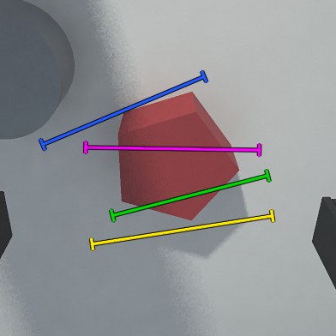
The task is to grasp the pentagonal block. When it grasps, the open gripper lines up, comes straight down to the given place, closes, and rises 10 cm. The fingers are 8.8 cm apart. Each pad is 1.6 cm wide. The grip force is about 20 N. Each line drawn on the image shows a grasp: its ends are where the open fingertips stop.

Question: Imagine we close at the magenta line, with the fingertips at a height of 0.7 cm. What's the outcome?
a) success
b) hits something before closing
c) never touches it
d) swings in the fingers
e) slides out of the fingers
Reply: a
